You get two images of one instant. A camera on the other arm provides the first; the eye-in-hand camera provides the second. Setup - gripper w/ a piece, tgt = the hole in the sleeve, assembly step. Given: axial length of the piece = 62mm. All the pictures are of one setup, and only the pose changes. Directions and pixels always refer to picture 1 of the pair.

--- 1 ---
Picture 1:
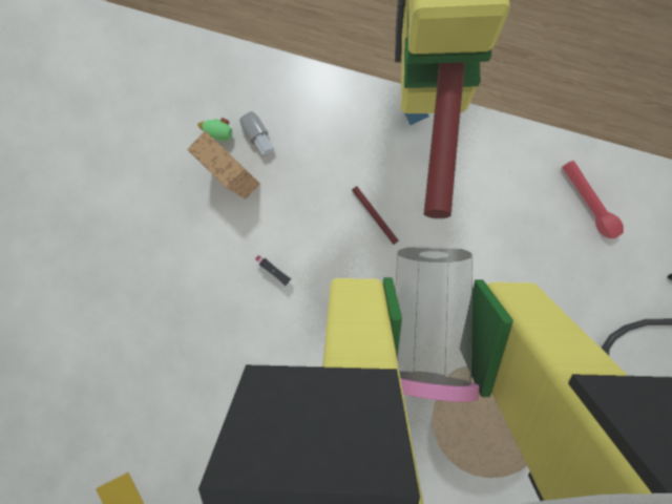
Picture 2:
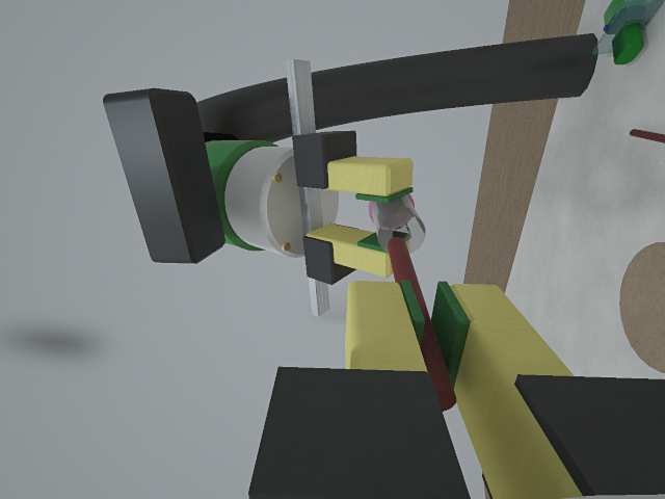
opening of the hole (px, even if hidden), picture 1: (433, 254)
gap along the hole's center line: 9.4 mm

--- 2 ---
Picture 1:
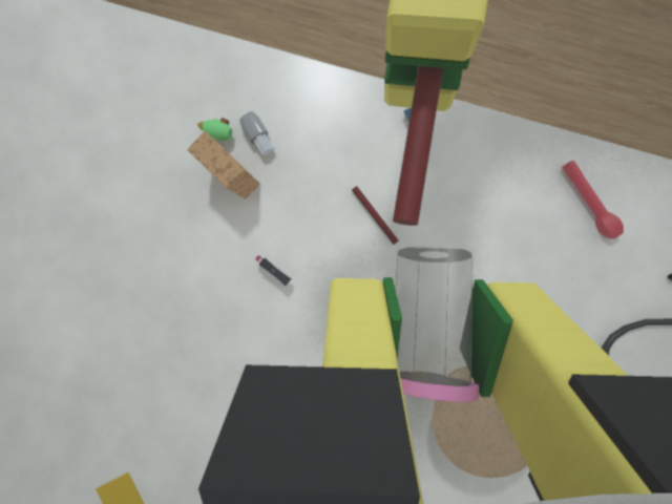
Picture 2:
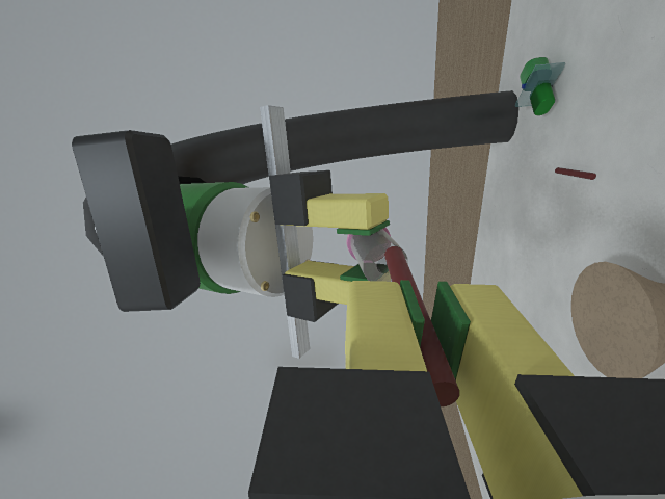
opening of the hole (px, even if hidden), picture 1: (433, 254)
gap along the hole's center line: 8.0 mm

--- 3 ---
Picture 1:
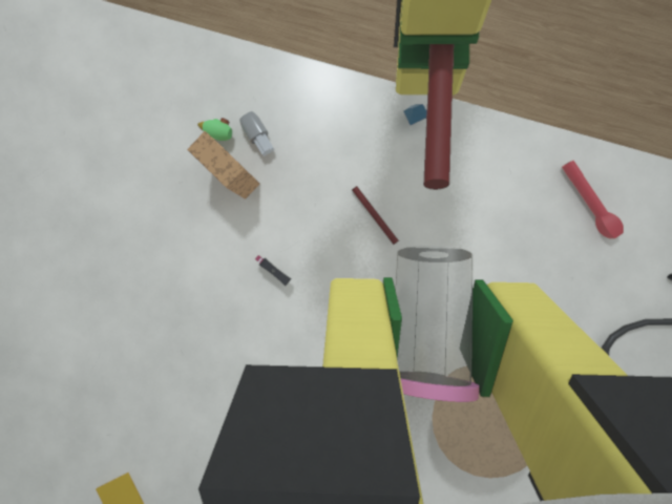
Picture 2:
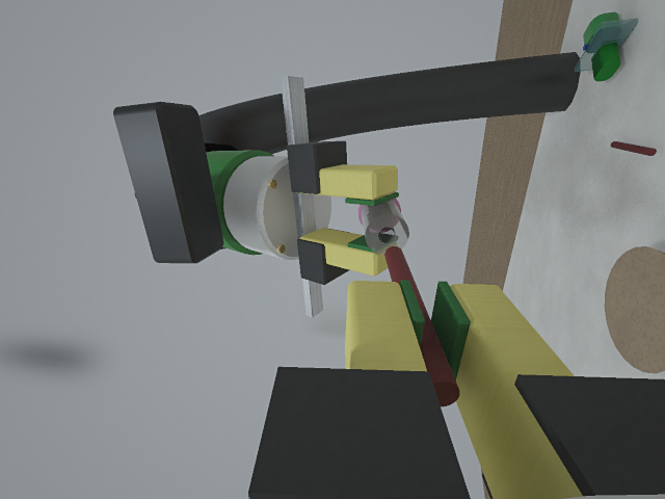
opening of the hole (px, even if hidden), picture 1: (433, 254)
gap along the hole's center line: 18.7 mm
